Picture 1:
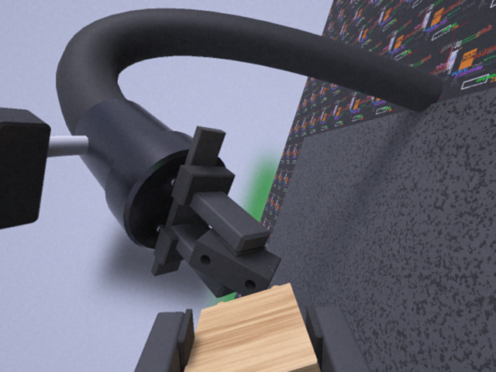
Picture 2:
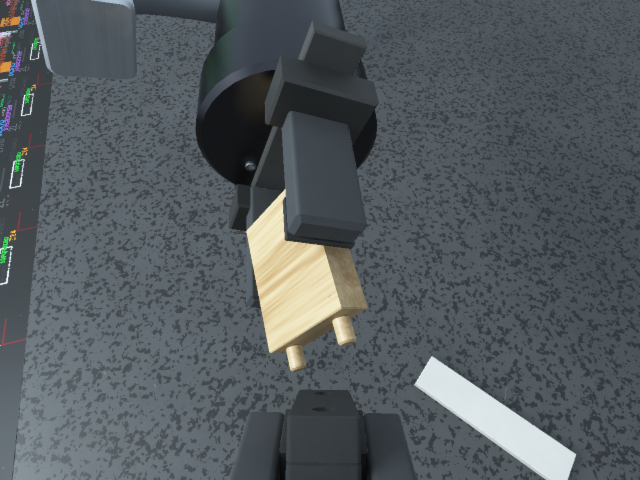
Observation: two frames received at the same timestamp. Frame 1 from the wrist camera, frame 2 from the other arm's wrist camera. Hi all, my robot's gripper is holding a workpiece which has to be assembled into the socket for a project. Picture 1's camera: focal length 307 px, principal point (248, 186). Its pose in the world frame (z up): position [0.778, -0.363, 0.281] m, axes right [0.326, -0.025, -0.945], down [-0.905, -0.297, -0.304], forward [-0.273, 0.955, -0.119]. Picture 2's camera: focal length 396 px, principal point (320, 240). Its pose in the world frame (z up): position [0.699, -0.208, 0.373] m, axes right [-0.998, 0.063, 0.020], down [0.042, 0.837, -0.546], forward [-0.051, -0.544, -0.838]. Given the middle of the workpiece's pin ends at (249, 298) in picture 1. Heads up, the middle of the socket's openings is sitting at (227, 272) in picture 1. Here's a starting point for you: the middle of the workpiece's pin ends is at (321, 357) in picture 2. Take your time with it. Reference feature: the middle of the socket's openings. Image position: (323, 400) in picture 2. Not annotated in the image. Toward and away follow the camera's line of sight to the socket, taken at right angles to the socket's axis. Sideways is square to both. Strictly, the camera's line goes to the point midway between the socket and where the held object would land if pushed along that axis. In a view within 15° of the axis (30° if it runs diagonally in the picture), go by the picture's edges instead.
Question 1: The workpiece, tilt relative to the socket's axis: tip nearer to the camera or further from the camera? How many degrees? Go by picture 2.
Nearer, 15°
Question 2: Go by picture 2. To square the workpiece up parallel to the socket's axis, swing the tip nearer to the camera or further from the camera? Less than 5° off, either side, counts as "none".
Further
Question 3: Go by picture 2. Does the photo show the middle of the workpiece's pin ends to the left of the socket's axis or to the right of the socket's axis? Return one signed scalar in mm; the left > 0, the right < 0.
0.7
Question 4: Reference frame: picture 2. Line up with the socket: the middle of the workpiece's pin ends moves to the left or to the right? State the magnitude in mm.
Right, 0.7 mm
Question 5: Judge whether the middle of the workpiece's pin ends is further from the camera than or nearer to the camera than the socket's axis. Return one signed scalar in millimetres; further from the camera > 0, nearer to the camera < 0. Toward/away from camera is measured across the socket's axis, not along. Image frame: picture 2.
15.6
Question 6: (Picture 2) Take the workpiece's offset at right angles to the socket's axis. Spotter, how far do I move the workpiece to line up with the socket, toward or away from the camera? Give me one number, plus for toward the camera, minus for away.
+15.6 mm
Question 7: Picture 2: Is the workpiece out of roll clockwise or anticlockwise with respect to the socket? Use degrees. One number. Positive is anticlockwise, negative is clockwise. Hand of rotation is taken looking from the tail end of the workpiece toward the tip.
40
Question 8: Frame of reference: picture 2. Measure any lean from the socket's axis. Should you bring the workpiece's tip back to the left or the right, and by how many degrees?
The left, 15°
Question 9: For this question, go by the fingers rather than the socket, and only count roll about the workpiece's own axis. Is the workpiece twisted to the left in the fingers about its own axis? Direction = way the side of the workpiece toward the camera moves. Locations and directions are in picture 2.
No
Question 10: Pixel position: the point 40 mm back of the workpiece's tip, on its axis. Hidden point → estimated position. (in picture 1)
(250, 355)
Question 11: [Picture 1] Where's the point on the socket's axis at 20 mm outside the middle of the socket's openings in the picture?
(210, 294)
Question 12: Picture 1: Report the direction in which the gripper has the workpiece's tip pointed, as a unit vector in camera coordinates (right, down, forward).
[-0.01, -0.10, 1.00]
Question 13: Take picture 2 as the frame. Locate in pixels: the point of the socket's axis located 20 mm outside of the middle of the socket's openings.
(324, 324)
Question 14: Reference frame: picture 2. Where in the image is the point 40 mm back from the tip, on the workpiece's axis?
(294, 247)
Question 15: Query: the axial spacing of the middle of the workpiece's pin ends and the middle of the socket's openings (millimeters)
10.2 mm
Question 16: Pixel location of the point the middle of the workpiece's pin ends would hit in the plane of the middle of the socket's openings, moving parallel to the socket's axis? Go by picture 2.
(321, 392)
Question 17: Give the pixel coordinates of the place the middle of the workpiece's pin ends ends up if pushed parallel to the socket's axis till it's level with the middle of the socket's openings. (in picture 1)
(255, 286)
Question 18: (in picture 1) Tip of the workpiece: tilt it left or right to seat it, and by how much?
Right by 12°
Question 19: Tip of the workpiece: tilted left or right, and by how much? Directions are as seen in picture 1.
Left by 12°
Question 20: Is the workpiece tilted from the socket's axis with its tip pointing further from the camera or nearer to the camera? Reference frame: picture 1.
Further
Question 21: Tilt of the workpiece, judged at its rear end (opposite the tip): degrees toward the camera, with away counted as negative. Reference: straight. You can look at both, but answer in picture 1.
17°
